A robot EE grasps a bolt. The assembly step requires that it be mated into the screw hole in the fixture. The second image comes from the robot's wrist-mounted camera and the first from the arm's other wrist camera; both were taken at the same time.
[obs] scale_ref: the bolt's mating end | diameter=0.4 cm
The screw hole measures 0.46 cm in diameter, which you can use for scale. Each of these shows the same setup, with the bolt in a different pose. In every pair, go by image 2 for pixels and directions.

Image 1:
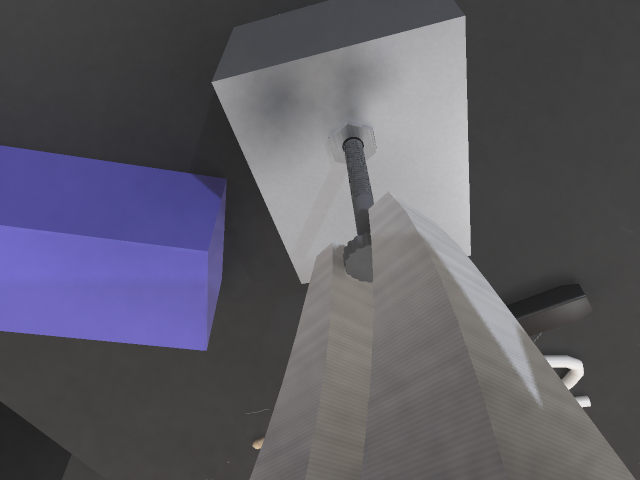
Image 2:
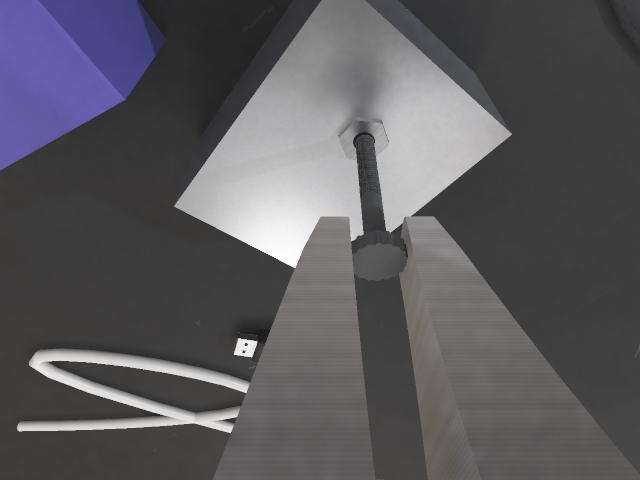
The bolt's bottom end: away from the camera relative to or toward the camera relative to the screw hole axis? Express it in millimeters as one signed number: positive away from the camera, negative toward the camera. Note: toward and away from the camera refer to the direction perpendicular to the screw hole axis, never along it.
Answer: 0.0

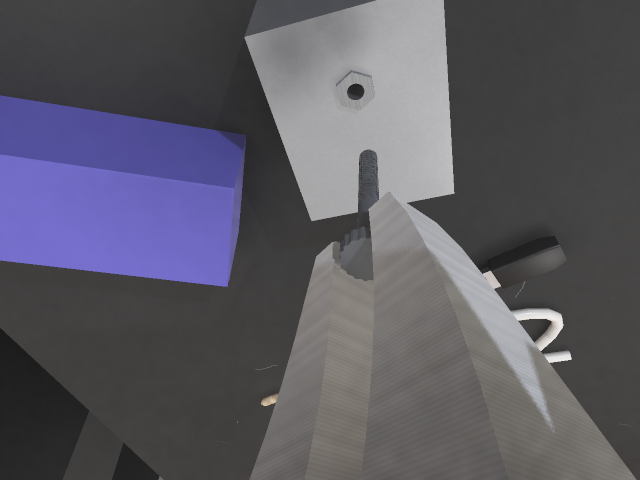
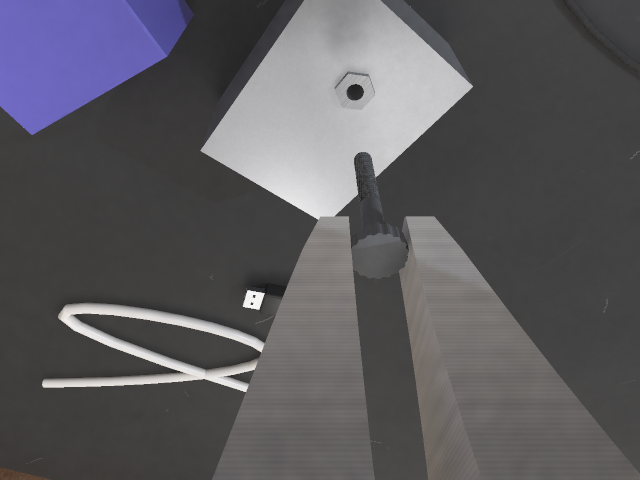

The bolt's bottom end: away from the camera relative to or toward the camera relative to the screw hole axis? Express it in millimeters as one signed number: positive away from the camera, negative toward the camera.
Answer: 1.2

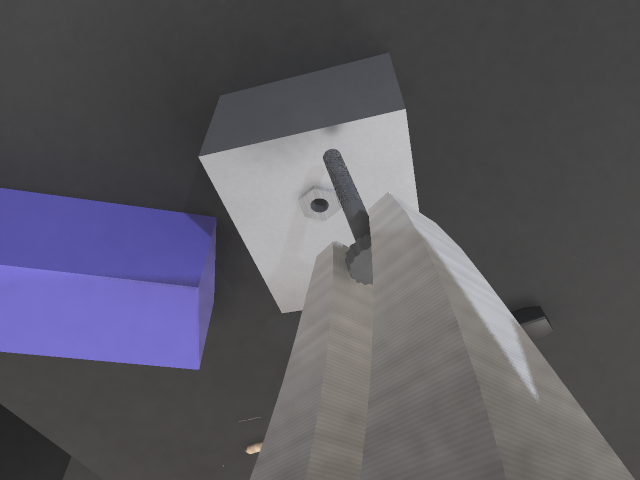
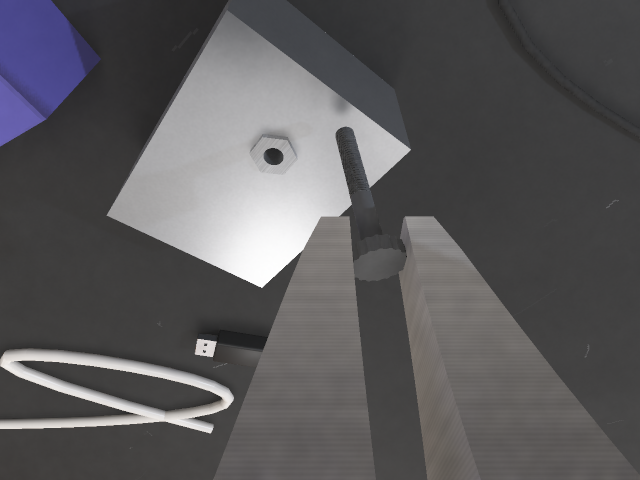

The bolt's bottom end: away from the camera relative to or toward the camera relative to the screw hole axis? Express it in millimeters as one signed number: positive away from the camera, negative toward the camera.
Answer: -9.5

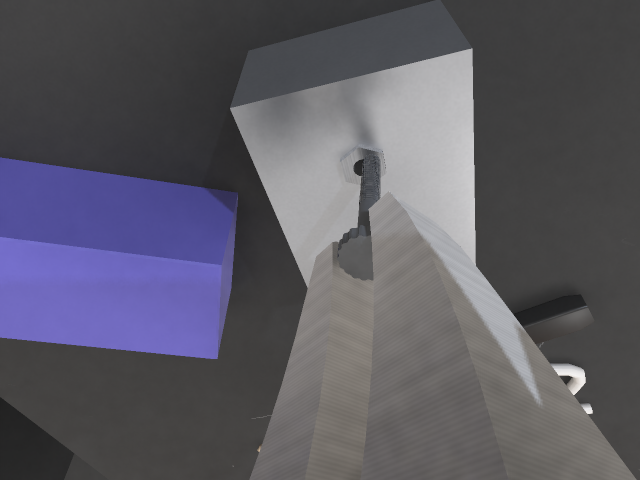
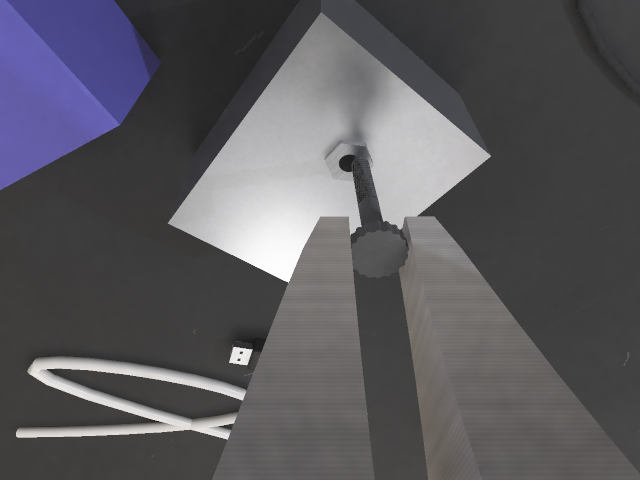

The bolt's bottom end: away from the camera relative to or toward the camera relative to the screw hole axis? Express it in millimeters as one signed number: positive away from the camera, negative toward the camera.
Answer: 0.5

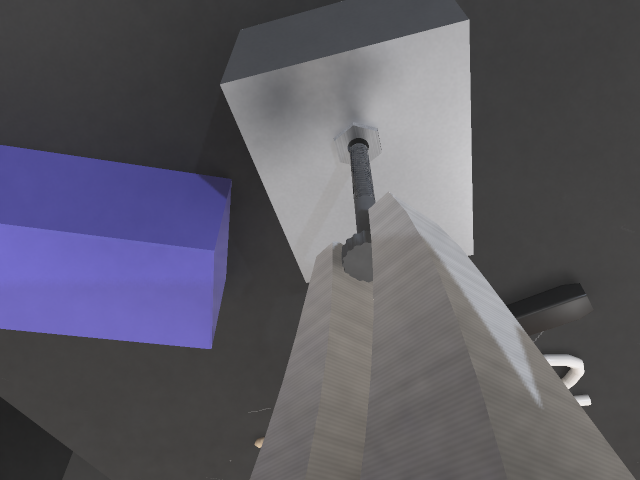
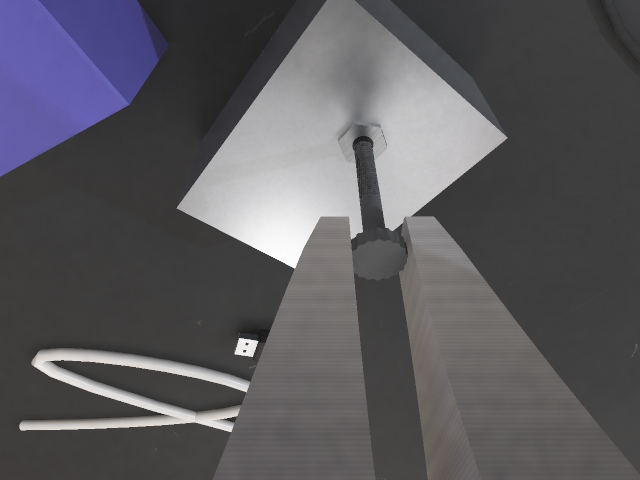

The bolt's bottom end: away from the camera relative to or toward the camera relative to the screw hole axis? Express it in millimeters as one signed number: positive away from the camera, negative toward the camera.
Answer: 0.0

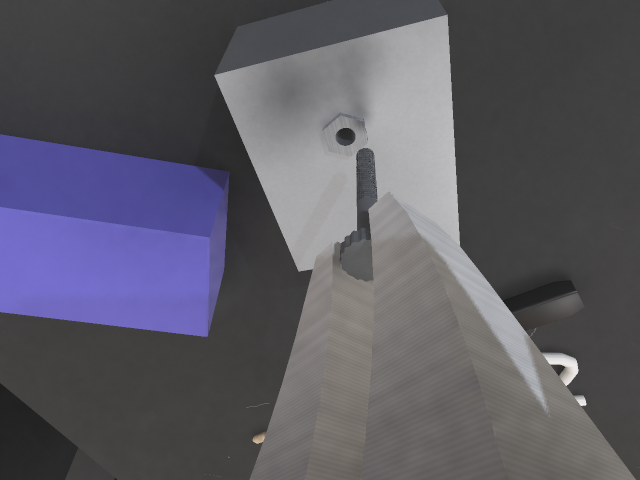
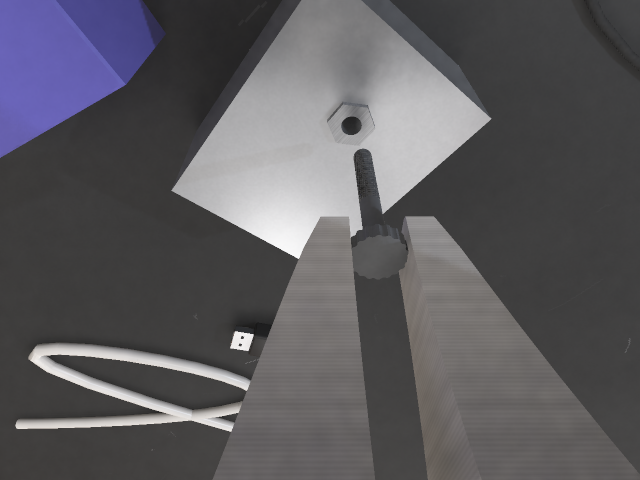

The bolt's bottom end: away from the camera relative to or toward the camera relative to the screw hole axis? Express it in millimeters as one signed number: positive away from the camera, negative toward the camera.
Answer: 3.8
